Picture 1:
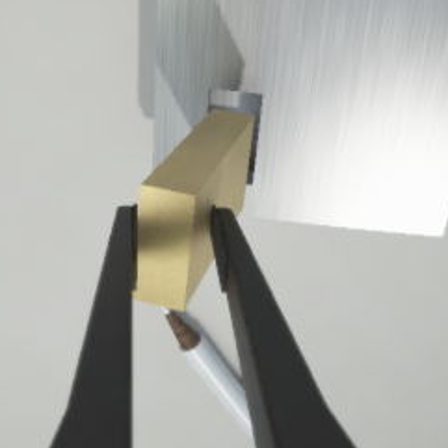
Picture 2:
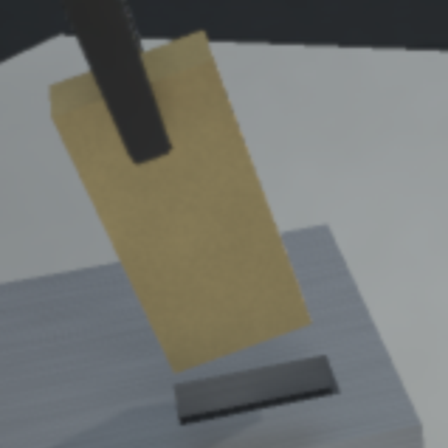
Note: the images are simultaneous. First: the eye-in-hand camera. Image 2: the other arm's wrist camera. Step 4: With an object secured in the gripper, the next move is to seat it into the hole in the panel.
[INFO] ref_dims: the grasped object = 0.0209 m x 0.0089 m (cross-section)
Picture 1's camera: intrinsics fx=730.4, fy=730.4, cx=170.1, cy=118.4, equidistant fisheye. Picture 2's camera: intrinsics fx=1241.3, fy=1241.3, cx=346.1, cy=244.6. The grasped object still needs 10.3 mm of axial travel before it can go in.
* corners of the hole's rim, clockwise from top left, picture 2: (173, 384), (326, 354), (340, 393), (179, 426)
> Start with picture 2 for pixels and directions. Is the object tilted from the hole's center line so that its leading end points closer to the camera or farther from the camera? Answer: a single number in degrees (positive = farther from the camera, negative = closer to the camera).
10
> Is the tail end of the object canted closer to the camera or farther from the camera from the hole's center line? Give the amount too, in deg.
10° closer
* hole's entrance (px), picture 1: (231, 138)
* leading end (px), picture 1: (228, 158)
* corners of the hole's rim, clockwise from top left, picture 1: (208, 88), (262, 94), (252, 185), (202, 179)
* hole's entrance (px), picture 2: (255, 388)
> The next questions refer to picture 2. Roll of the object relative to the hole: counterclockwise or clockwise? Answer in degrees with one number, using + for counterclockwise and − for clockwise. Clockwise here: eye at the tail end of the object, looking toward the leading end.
0
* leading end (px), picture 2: (238, 330)
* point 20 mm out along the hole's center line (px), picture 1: (223, 188)
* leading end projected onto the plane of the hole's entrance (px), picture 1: (232, 134)
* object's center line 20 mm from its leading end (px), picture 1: (203, 193)
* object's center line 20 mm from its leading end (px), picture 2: (193, 223)
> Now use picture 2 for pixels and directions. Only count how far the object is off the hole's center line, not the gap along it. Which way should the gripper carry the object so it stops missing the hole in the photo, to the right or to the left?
It should carry it to the right.
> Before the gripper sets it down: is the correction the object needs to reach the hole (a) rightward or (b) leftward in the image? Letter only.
a
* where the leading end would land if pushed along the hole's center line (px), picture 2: (248, 389)
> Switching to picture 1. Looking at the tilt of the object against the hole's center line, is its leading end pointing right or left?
right
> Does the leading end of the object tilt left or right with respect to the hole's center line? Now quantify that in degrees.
10° right
